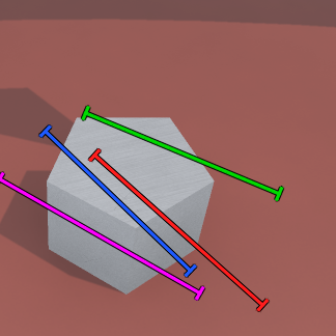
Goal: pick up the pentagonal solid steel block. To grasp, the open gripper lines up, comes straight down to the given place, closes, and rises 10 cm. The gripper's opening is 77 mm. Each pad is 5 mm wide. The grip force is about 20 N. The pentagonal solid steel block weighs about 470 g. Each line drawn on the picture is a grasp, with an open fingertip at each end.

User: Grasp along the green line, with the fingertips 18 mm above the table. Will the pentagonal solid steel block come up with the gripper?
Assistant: No.
